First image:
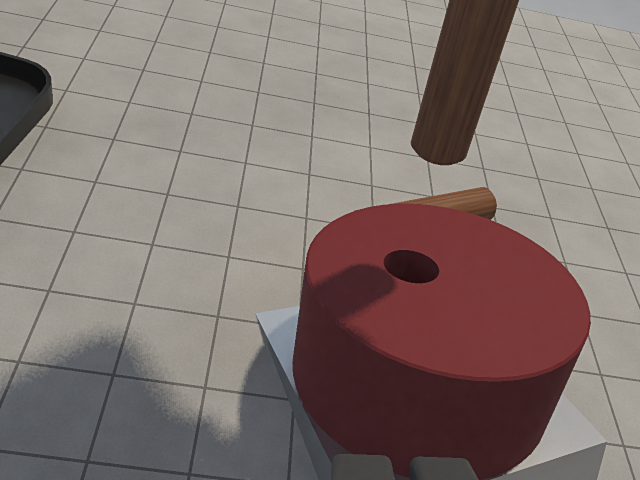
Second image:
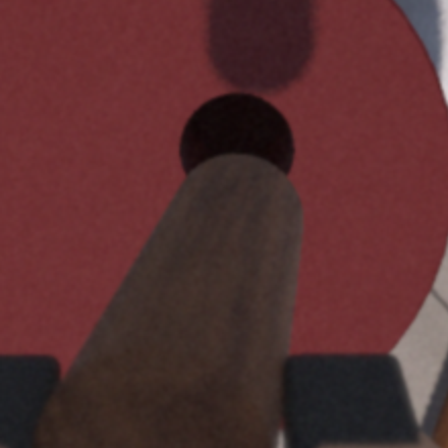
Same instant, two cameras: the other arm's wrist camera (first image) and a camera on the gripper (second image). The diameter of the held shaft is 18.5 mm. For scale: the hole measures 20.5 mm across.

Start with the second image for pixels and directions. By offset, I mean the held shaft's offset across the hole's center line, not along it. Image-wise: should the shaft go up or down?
Down
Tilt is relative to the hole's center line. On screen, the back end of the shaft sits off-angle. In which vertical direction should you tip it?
Down
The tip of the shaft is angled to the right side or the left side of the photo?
It is angled to the right side.
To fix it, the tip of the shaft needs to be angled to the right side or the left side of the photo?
It needs to be angled to the left side.
